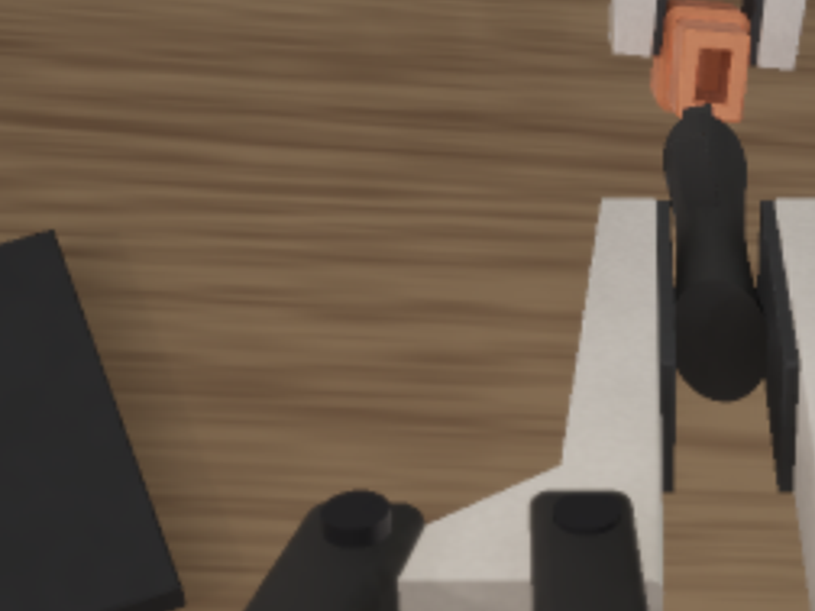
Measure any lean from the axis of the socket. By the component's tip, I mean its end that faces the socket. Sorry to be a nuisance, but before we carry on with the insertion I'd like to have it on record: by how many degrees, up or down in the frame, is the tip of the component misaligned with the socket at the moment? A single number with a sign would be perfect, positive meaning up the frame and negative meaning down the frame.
+11°
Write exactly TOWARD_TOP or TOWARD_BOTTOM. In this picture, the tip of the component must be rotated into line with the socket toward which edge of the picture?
TOWARD_BOTTOM
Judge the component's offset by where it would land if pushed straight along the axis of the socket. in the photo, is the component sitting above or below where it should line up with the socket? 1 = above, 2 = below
2
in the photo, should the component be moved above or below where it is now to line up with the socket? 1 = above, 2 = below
1
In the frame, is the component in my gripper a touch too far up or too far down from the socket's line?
down
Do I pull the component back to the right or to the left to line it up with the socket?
right
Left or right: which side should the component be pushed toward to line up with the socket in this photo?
right
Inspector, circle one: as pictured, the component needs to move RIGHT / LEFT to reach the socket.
Right
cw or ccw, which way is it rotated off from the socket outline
ccw
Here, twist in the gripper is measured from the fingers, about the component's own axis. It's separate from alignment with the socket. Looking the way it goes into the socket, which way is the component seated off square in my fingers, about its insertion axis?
Counterclockwise
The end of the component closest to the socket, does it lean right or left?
It leans right.
